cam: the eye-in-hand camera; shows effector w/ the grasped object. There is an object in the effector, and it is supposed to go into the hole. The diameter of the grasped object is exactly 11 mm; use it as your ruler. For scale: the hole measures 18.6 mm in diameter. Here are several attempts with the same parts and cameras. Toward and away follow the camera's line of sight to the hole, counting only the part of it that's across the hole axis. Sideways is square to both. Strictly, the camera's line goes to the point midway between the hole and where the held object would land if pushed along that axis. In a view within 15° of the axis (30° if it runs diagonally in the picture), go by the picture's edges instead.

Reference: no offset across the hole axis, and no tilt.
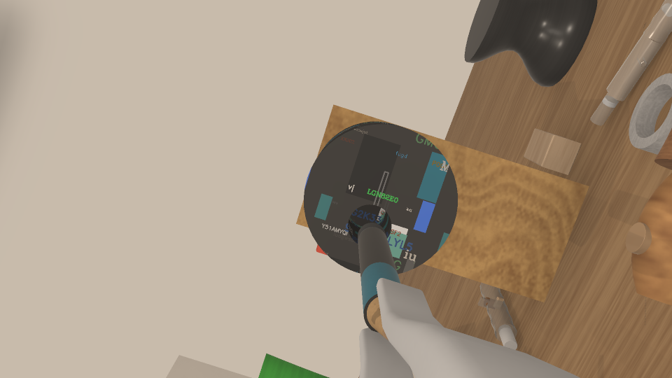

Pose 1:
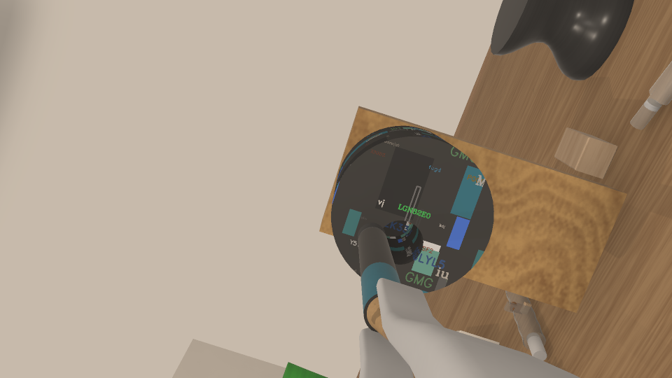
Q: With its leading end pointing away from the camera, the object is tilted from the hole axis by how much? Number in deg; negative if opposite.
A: 2
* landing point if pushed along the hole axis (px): (371, 231)

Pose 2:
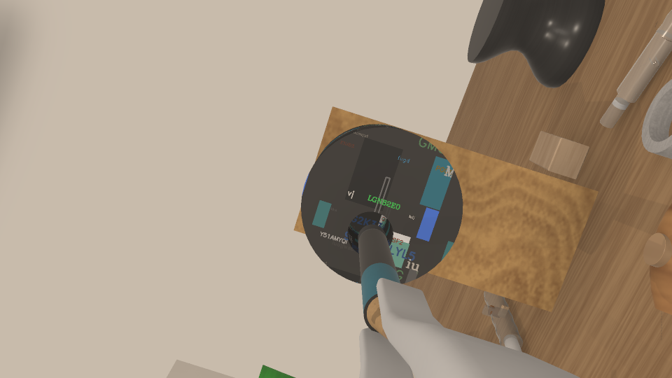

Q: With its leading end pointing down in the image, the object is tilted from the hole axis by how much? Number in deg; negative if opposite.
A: 0
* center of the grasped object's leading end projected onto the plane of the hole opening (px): (371, 233)

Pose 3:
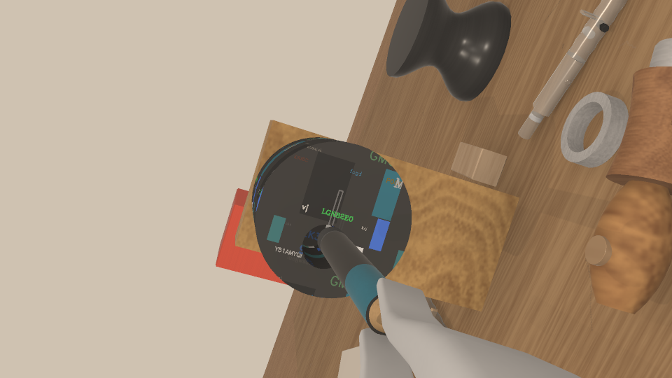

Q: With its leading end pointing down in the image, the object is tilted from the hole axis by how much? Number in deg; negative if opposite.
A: 0
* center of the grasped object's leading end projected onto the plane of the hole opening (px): (326, 234)

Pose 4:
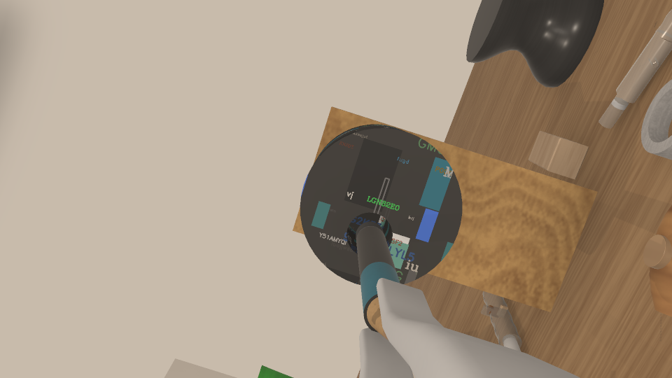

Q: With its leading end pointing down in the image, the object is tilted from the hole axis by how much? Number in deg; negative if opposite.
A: 0
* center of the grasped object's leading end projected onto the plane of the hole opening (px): (369, 231)

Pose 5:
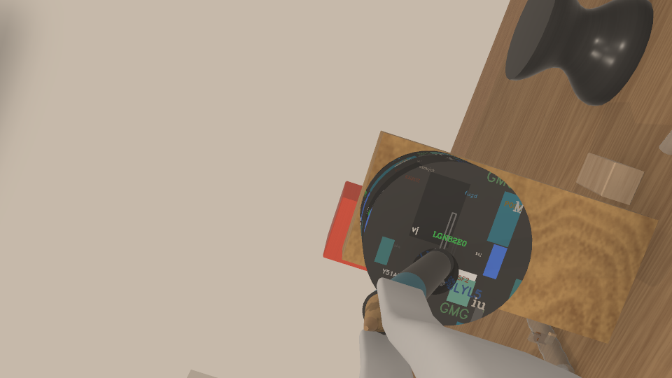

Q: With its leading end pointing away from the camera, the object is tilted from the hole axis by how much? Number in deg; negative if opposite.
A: 15
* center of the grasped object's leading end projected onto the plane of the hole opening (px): (439, 261)

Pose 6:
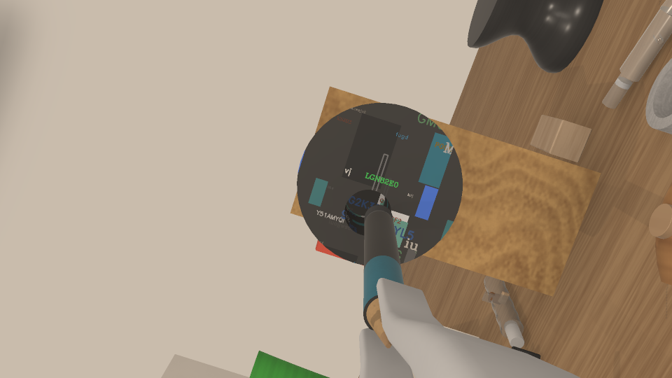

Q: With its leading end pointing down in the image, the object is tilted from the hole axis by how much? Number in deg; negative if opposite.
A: -5
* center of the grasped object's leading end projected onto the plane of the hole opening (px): (378, 216)

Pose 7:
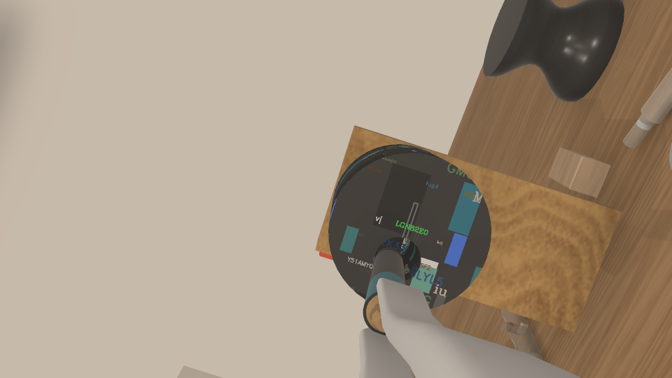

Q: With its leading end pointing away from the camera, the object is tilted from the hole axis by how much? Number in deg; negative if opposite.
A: 8
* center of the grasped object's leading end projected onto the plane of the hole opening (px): (387, 256)
